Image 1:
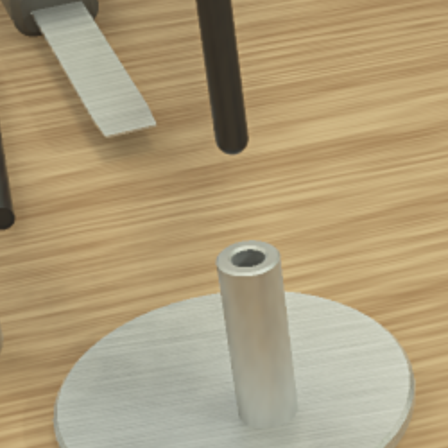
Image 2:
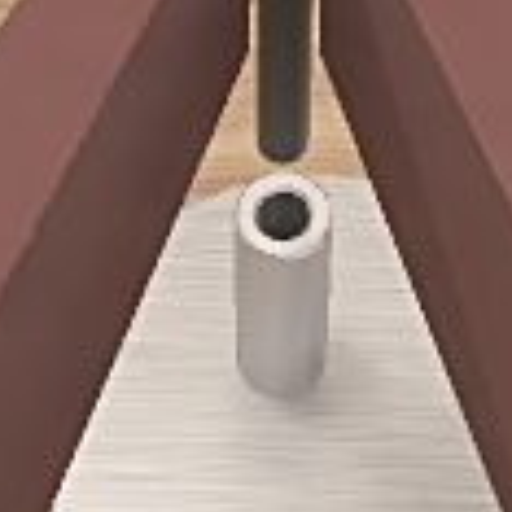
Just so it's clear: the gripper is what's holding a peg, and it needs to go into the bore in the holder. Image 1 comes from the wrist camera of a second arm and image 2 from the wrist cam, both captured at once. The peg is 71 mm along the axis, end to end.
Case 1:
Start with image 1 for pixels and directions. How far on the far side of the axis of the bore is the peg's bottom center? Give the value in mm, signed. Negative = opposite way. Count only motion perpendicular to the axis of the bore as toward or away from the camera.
3.0
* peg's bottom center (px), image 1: (233, 152)
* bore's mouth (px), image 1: (247, 256)
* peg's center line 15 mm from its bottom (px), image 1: (221, 60)
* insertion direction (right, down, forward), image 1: [0.04, 0.79, 0.61]
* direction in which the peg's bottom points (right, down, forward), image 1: [0.04, 0.79, 0.61]
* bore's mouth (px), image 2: (283, 213)
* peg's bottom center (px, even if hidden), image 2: (282, 151)
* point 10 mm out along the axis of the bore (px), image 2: (284, 159)
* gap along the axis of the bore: 16.3 mm
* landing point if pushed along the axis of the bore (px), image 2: (280, 241)
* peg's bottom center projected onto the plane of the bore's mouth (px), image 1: (246, 246)

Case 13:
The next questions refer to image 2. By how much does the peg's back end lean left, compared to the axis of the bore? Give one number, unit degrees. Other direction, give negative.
0
